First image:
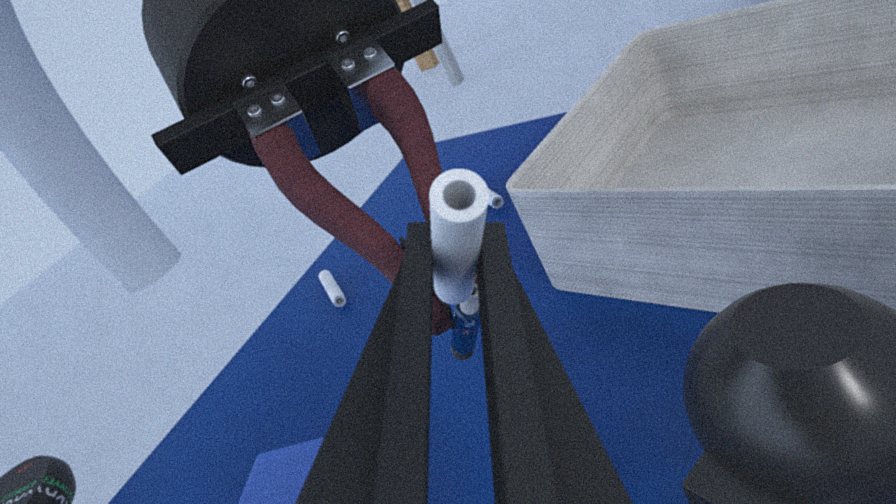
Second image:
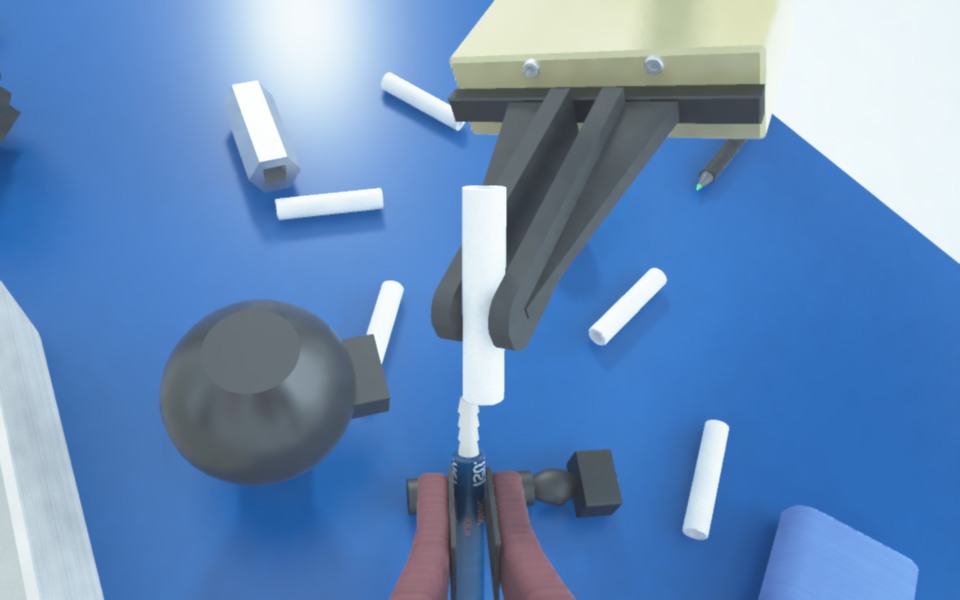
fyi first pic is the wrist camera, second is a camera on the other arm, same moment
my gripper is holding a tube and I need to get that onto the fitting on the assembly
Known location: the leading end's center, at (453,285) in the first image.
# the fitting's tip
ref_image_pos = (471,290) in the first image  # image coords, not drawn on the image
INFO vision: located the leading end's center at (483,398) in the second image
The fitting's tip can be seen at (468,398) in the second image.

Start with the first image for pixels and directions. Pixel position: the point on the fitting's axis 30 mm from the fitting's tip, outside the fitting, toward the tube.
(479,241)
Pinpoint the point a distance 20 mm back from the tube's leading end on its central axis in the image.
(455,254)
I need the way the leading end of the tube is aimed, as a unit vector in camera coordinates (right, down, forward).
[0.00, 0.35, 0.94]
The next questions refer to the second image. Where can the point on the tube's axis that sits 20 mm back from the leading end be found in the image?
(483,309)
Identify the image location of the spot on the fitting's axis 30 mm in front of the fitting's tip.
(468,266)
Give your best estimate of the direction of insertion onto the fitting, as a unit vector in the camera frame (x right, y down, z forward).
[0.00, 0.97, 0.25]
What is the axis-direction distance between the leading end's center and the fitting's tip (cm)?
0.1
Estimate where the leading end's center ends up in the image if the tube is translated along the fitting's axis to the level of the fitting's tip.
(483,402)
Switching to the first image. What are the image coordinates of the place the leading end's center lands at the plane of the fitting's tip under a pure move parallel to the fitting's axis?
(453,287)
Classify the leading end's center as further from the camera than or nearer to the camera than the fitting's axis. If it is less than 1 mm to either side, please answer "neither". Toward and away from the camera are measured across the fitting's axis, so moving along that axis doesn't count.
neither
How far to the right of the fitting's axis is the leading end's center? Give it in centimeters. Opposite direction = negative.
-0.4
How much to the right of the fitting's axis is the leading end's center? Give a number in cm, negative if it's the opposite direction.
-0.4
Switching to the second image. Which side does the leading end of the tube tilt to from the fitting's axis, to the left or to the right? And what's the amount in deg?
0.0°
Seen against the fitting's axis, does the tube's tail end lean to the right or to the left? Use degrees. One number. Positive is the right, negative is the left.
0.0
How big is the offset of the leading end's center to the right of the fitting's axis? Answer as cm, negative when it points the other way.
0.3
